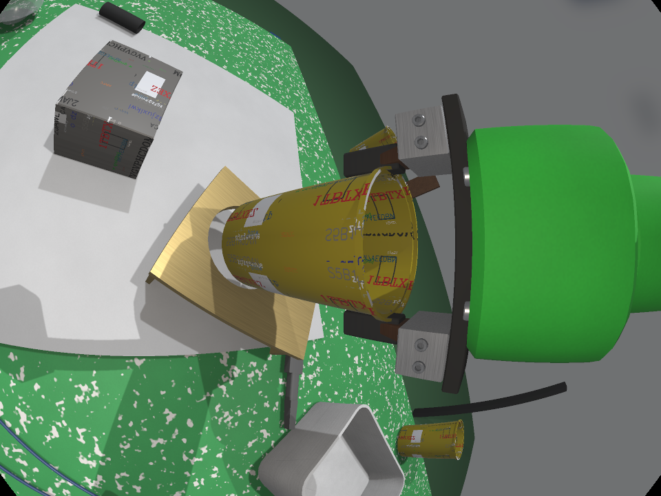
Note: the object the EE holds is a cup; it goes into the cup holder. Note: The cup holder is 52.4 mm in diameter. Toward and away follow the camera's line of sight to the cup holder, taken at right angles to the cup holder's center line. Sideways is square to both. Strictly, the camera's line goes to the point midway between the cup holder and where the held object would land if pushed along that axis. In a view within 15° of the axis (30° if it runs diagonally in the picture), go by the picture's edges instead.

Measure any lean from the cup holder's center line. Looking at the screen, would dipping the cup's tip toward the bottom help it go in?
Yes

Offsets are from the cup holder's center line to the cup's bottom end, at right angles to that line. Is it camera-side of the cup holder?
Yes.

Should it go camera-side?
No.

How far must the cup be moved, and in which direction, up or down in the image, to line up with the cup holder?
2.3 mm up

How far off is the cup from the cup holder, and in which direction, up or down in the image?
2.3 mm down

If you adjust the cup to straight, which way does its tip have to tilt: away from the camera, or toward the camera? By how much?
Toward the camera, 8 degrees

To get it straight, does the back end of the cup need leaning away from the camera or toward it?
Away from the camera

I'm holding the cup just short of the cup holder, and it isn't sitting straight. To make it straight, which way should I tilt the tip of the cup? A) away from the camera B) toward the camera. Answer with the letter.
B
